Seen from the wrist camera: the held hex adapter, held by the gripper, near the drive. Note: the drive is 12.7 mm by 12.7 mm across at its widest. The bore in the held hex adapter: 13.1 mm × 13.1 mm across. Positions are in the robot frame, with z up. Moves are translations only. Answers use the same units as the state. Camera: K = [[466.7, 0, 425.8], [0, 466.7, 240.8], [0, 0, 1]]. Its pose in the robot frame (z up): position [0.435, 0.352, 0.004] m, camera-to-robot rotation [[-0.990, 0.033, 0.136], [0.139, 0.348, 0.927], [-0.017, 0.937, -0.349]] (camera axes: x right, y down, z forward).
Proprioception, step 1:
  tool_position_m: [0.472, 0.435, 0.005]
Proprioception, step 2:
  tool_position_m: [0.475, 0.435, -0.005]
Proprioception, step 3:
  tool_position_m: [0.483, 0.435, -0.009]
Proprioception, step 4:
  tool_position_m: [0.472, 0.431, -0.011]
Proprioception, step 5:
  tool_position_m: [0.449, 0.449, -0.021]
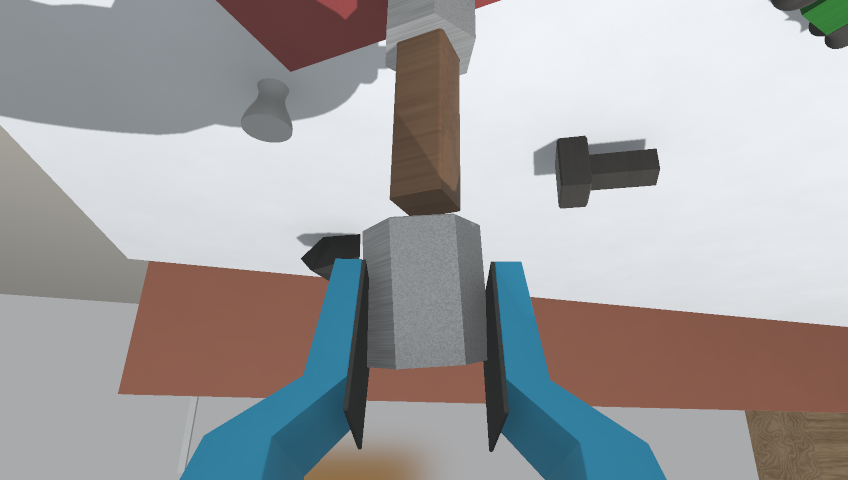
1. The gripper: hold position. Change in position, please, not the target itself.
[0.000, 0.000, 0.000]
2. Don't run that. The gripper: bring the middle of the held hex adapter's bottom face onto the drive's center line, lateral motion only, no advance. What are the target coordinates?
[0.448, 0.451, -0.021]
